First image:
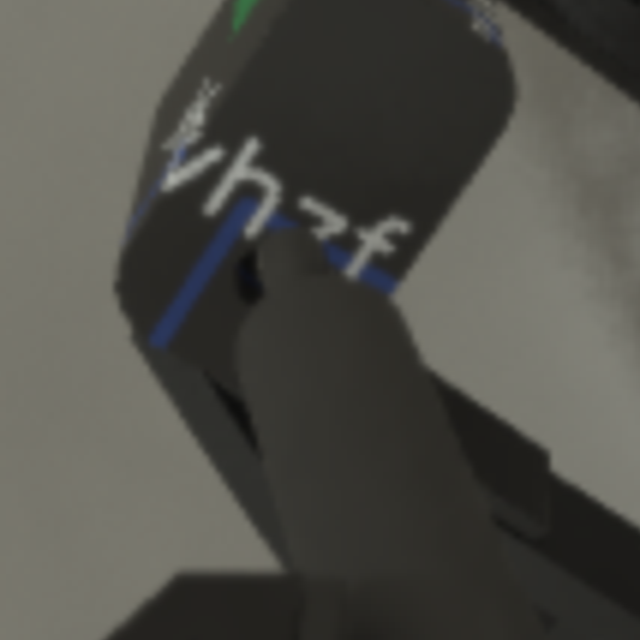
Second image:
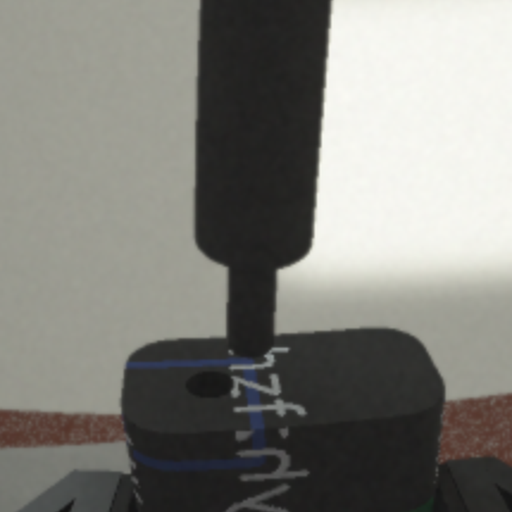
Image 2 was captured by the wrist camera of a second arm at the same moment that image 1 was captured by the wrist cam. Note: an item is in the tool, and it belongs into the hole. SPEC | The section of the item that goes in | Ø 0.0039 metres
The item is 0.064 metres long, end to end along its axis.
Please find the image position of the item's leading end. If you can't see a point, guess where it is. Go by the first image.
(290, 255)
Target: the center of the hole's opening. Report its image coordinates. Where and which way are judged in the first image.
(268, 279)
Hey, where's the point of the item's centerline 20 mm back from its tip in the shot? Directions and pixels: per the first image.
(358, 449)
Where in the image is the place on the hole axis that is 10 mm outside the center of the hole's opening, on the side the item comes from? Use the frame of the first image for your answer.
(263, 359)
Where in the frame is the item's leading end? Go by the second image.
(250, 343)
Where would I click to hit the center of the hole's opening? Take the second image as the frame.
(210, 384)
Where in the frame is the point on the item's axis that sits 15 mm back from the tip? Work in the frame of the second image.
(256, 187)
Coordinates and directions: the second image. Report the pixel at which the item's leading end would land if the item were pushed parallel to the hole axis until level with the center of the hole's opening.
(251, 379)
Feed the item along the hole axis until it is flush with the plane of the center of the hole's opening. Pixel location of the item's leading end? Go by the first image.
(292, 229)
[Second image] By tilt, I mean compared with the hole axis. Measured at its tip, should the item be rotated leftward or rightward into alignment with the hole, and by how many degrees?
Rightward, 3°
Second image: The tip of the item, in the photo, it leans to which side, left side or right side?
left
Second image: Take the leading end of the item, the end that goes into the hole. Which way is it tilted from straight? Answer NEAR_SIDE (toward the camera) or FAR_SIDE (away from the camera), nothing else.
FAR_SIDE
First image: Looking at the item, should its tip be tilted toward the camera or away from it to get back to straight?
away
